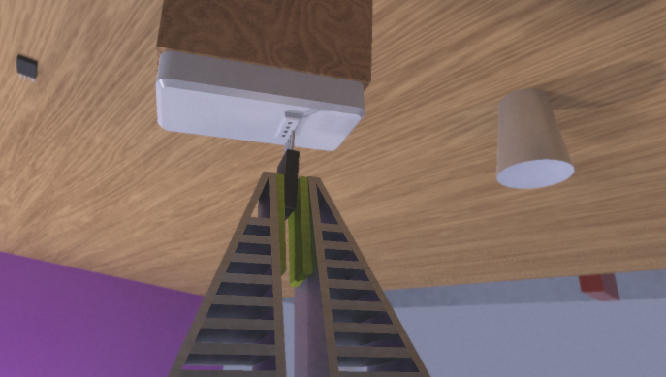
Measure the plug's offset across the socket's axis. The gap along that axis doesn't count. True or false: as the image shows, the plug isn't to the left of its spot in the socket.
True
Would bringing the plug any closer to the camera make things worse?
Yes
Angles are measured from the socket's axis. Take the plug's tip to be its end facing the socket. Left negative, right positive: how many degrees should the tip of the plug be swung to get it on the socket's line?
-4°
